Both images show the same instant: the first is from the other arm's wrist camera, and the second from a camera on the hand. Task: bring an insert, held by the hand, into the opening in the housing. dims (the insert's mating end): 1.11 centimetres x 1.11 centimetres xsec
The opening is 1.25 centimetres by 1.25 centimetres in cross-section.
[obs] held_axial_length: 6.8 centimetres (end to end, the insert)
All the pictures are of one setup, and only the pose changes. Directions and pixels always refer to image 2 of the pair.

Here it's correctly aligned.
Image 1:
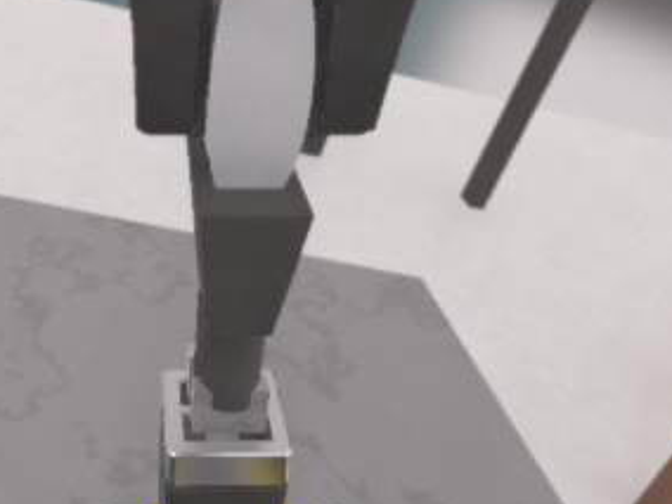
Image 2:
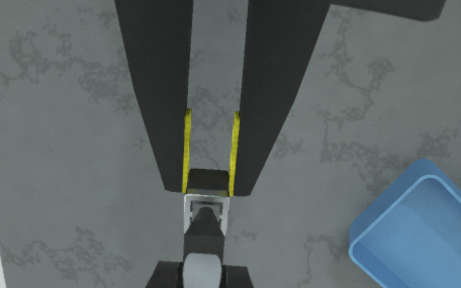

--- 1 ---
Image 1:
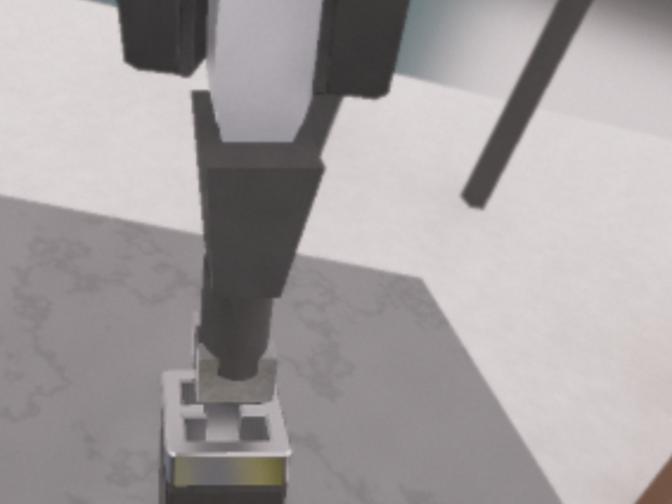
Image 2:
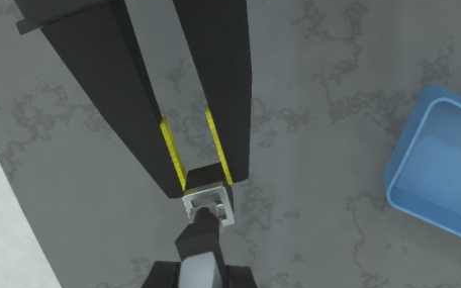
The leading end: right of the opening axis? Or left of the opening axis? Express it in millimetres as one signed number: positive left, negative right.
+0.6
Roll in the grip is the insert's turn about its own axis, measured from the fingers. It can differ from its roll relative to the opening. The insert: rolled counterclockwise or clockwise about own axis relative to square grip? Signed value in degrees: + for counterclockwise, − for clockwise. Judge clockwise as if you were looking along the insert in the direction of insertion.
+20
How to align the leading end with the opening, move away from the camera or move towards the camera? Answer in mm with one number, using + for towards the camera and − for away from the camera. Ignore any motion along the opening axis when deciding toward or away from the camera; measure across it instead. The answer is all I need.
-0.3
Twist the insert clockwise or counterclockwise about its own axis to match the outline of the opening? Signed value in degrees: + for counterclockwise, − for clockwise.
0
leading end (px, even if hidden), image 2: (206, 216)

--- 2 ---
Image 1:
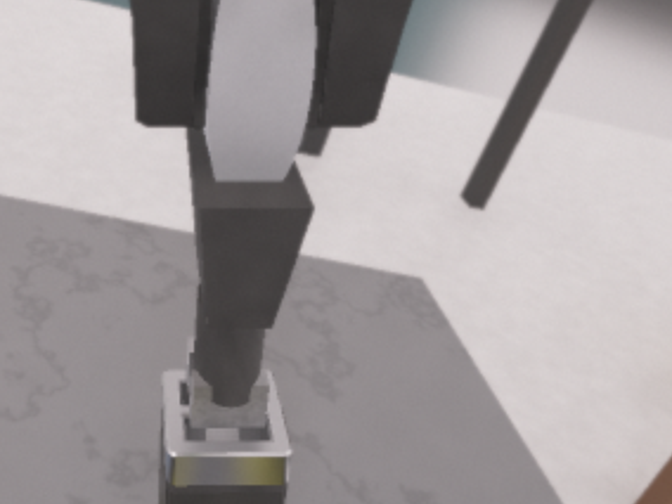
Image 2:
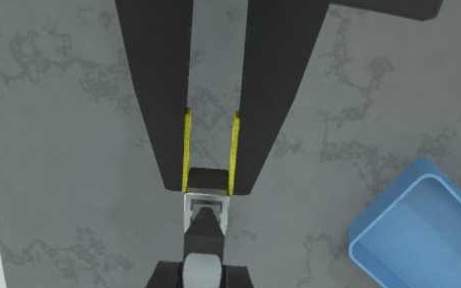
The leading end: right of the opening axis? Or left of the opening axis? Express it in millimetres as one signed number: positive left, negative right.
-0.1
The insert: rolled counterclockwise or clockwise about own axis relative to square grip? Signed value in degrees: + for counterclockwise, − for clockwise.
0
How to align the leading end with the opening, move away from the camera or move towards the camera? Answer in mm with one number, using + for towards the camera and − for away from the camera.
+0.1
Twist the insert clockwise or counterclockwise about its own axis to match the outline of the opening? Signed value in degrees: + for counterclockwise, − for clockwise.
0
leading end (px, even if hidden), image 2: (206, 216)
